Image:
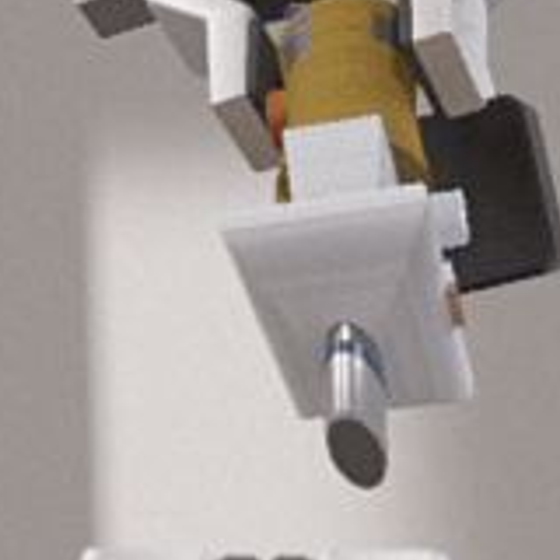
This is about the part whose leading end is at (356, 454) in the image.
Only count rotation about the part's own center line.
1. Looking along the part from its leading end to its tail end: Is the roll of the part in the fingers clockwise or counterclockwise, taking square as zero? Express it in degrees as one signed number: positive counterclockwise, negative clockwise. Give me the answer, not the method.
-10
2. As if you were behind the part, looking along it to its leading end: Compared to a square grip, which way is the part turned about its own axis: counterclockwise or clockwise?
Counterclockwise
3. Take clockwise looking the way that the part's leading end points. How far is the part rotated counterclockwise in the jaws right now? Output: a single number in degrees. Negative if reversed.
10
